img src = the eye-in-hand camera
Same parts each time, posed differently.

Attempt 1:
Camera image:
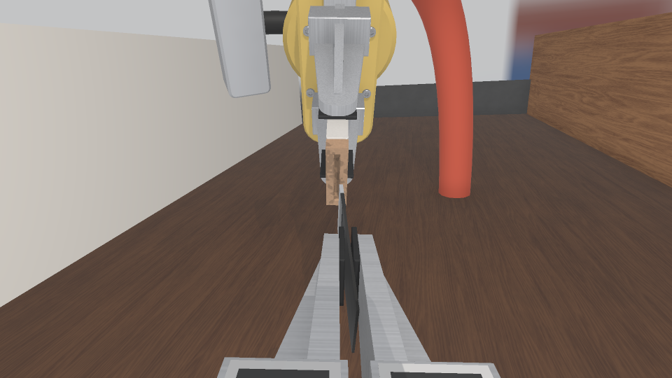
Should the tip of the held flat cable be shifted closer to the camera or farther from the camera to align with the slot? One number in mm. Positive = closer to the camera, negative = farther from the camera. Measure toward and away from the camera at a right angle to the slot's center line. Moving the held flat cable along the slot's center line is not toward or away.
2.3

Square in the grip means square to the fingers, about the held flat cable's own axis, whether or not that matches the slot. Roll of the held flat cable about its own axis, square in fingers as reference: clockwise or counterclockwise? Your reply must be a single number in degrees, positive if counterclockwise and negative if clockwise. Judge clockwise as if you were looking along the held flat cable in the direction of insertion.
0

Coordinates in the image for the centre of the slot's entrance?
x=336, y=178

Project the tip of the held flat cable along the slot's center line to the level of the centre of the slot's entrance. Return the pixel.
x=340, y=183

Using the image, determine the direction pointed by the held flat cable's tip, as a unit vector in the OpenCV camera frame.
[-0.08, -0.64, 0.76]

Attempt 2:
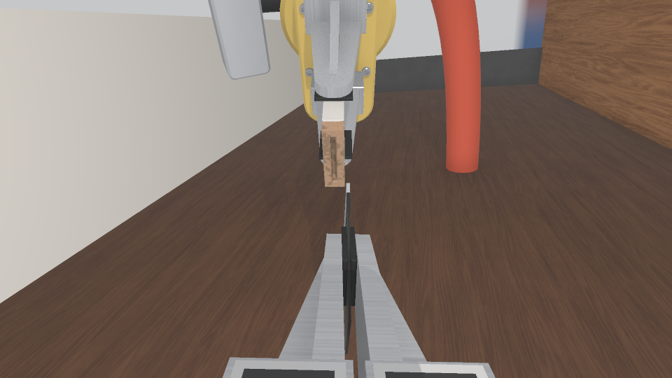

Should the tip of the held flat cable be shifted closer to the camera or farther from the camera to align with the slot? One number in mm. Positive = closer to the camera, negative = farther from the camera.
3.4

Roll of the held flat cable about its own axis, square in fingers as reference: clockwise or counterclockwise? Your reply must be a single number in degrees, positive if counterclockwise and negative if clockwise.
0

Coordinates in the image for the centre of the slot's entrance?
x=333, y=160

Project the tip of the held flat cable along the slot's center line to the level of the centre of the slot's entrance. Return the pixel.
x=346, y=168

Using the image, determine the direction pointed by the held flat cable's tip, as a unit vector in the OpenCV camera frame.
[0.02, -0.72, 0.69]

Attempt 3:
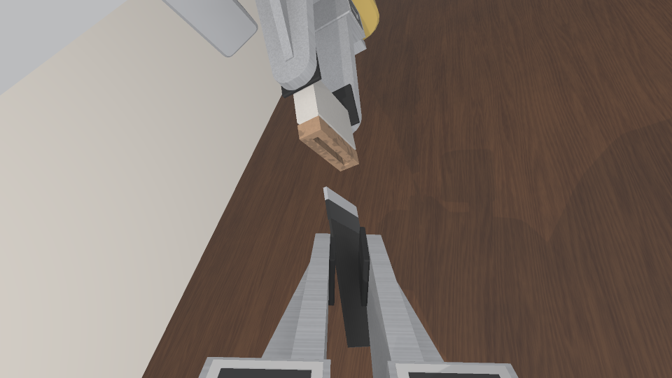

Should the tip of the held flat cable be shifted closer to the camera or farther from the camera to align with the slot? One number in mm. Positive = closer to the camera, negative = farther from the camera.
4.1

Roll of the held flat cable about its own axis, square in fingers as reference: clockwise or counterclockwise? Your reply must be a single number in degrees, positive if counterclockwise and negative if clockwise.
30

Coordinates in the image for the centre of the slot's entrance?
x=331, y=152

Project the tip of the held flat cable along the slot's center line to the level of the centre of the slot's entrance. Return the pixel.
x=333, y=158

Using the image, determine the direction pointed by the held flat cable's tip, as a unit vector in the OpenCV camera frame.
[-0.15, -0.88, 0.45]

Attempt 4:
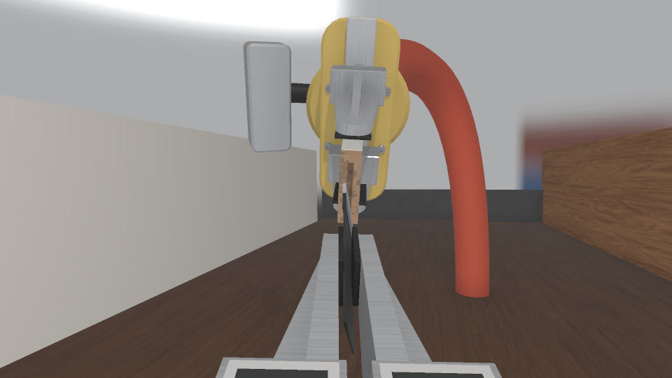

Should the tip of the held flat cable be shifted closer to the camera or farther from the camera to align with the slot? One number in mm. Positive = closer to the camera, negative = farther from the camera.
0.2

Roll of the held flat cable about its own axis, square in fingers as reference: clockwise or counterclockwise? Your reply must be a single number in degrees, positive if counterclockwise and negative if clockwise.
9

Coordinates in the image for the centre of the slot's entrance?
x=349, y=191

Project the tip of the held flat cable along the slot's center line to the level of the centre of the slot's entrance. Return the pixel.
x=349, y=191

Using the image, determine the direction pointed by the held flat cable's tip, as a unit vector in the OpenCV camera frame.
[0.02, -0.72, 0.69]

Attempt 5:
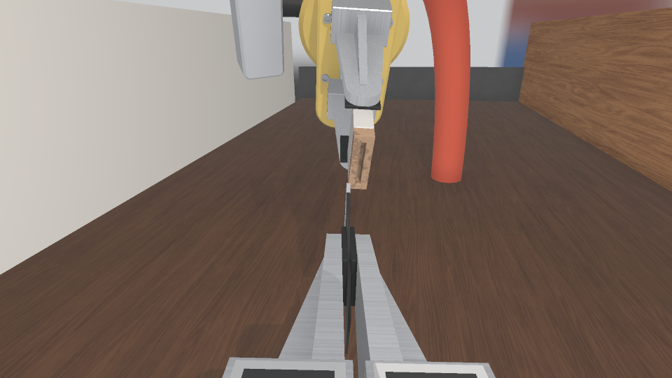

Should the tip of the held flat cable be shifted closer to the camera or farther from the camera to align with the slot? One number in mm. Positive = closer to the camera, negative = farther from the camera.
-3.6

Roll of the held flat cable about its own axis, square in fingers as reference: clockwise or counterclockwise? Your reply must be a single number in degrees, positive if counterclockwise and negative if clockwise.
0

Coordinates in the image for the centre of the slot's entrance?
x=360, y=164

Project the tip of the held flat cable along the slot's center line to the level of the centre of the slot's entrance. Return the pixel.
x=346, y=157

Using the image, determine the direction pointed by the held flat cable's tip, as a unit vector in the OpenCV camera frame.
[0.02, -0.71, 0.71]
